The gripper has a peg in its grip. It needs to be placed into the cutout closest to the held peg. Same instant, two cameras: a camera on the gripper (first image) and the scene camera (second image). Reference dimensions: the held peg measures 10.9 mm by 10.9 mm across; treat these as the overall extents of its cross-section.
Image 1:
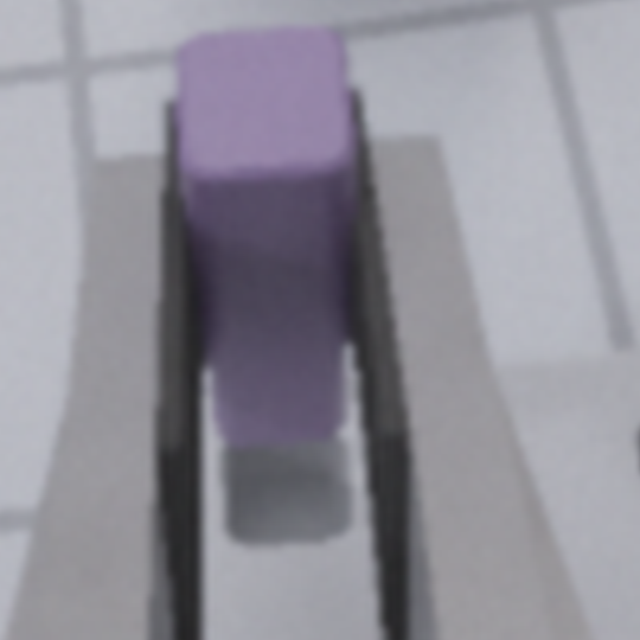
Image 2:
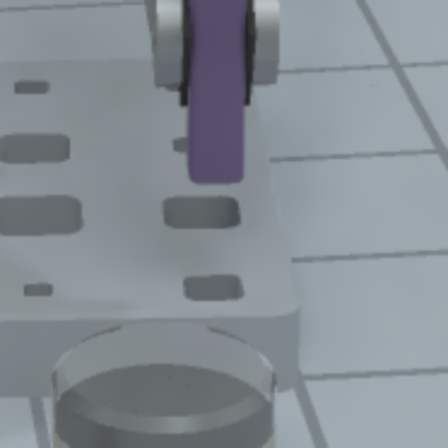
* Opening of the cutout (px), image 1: (286, 485)
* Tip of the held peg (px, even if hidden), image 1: (278, 385)
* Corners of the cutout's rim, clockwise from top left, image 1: (220, 431), (346, 423), (354, 539), (224, 548)
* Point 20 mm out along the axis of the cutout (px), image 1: (282, 408)
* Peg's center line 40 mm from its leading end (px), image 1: (267, 159)
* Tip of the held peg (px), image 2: (215, 173)
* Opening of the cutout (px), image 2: (212, 286)
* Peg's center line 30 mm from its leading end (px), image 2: (216, 34)
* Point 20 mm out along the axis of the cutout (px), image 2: (214, 198)
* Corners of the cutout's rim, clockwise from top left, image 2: (182, 274), (239, 273), (244, 299), (185, 300)
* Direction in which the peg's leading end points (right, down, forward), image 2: [0.05, 0.90, 0.43]
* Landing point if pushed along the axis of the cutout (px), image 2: (213, 286)
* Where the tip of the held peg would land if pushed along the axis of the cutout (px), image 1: (284, 485)
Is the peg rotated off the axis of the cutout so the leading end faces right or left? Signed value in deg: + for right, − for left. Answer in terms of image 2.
0
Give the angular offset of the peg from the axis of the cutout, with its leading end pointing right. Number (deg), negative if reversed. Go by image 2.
0
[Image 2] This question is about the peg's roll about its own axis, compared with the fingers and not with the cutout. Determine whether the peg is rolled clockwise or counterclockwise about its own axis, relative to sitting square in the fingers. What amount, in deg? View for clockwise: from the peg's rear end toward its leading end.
0°
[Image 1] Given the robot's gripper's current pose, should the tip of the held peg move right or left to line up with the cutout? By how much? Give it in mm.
Right, 0.2 mm
